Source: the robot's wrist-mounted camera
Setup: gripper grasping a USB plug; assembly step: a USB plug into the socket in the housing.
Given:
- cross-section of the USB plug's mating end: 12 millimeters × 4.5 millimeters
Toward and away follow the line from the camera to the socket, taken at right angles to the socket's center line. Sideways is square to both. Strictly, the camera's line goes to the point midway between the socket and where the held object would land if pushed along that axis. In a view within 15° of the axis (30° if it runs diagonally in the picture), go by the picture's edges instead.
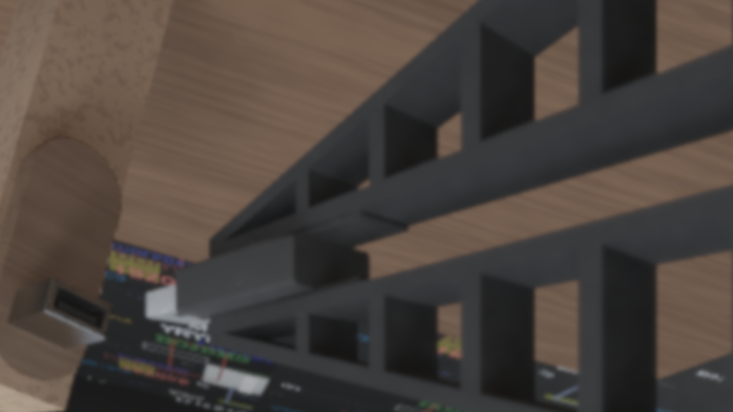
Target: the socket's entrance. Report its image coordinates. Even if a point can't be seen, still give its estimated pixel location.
(80, 308)
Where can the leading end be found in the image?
(172, 309)
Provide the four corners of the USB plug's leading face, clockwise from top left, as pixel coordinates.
(145, 292), (198, 301), (198, 325), (145, 317)
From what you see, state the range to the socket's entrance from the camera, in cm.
17.6 cm
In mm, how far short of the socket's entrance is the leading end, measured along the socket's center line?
33.1 mm
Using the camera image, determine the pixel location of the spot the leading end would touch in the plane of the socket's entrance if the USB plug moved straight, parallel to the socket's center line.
(81, 333)
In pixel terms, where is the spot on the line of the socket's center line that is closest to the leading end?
(171, 280)
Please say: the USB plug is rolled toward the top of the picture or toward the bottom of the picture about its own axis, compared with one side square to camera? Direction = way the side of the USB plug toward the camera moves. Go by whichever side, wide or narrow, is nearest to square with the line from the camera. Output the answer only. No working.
up
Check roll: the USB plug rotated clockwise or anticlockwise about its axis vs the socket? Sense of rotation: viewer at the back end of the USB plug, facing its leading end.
anticlockwise
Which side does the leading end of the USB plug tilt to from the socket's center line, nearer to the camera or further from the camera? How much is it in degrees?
0°
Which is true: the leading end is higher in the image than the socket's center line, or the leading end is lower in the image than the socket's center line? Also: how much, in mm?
5.1 mm lower
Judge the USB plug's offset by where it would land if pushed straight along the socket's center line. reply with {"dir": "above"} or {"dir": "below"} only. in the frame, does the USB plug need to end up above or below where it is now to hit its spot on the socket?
{"dir": "above"}
